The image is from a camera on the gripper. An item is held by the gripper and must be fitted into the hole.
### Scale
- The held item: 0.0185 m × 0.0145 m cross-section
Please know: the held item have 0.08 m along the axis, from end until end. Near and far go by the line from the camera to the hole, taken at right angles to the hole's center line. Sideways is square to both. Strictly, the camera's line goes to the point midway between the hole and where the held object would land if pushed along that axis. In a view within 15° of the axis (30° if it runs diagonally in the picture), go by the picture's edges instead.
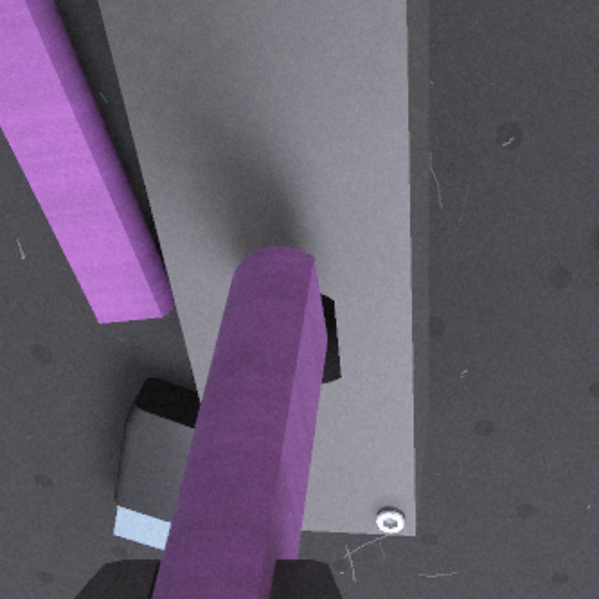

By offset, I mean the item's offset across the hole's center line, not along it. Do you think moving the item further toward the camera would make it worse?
Yes

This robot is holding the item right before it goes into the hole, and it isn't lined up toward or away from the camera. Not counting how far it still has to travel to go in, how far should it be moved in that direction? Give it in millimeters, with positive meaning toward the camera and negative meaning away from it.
-11.9 mm

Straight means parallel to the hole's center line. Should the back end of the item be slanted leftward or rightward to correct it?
It should be slanted leftward.

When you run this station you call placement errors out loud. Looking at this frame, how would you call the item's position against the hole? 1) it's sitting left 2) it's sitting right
1

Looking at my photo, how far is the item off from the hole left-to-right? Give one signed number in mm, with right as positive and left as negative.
-4.9 mm

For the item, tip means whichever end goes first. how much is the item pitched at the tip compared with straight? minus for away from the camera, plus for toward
+5°

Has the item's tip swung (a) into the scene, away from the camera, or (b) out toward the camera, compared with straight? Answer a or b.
b
